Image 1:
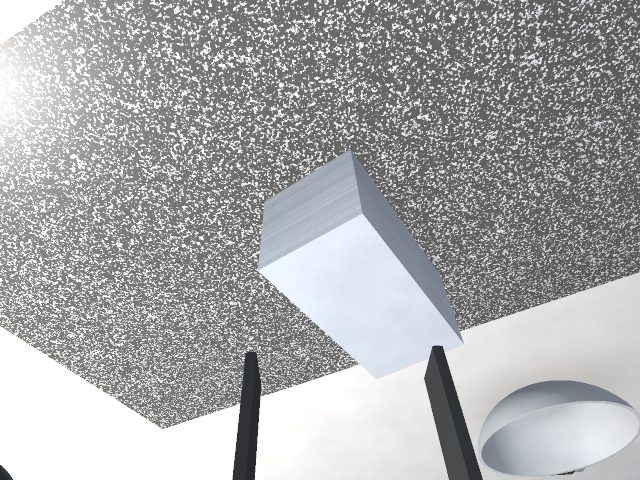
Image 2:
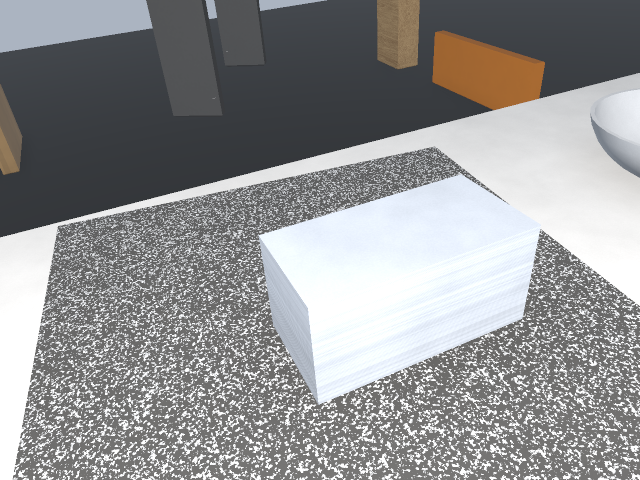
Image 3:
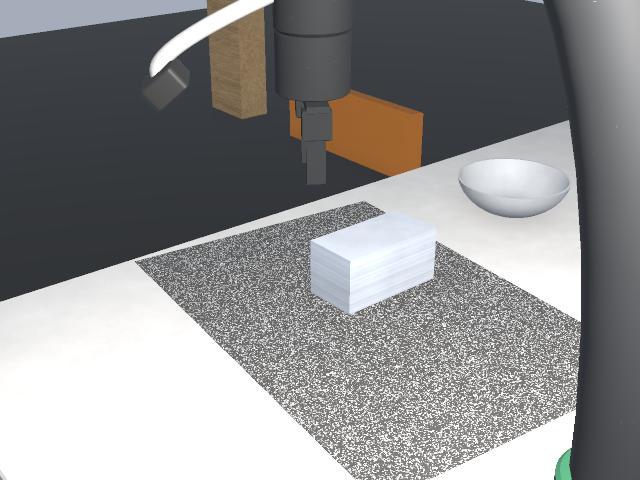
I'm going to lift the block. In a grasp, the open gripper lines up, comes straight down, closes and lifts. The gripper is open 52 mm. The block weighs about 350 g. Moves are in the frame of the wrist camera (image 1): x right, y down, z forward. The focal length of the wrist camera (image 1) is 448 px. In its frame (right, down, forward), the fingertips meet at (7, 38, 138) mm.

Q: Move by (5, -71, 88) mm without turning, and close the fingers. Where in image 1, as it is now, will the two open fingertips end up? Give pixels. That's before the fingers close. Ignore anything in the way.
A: (292, 176) and (394, 174)

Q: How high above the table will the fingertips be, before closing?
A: 20 mm

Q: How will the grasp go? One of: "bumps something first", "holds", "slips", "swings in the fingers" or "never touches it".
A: slips

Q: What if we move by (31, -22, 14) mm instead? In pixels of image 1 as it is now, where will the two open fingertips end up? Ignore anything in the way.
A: (356, 290) and (508, 285)

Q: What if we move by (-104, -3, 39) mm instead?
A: (8, 331) and (141, 327)

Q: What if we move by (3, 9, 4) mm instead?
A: (269, 392) and (433, 386)

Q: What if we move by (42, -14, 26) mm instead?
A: (383, 308) and (524, 304)

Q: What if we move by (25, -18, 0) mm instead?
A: (341, 307) and (508, 301)

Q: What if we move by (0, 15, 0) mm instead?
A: (259, 414) and (427, 408)

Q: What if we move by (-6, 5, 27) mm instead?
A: (253, 359) and (394, 354)

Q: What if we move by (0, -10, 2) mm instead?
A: (260, 333) and (425, 328)
